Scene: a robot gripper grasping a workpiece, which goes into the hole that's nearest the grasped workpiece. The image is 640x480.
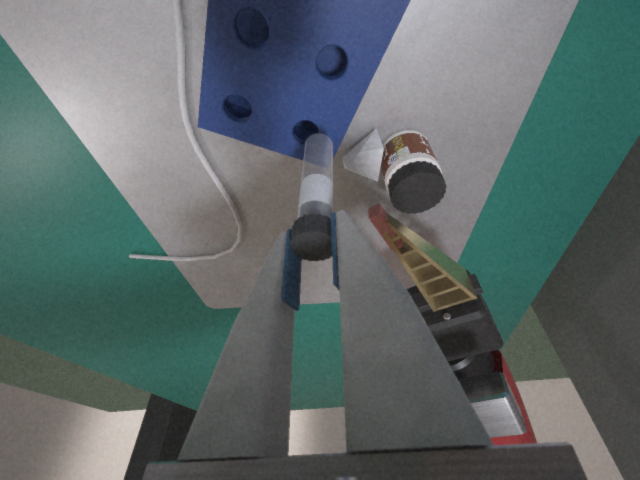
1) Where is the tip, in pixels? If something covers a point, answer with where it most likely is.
(318, 145)
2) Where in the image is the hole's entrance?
(305, 133)
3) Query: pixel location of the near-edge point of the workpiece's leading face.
(319, 133)
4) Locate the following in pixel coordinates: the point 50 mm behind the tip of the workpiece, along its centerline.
(315, 211)
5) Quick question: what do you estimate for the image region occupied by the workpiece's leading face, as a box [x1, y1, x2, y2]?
[306, 133, 331, 155]
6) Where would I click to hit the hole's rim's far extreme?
(306, 145)
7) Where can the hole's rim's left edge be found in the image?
(292, 133)
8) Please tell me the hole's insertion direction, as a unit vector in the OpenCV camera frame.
[-0.02, -0.76, 0.65]
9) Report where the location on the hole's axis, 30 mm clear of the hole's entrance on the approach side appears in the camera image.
(305, 163)
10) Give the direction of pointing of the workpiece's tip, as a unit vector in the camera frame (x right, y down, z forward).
[0.02, -0.76, 0.65]
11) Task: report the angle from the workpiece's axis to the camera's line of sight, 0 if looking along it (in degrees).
32.1 degrees
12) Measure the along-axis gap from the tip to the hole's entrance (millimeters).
21 mm
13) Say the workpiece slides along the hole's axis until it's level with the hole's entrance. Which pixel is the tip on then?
(318, 125)
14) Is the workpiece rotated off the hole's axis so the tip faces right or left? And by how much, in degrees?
right, 2.3 degrees
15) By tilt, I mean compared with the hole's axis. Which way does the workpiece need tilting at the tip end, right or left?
Left
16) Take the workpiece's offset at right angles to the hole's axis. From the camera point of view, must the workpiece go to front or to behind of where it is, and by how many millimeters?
To behind, 5 mm
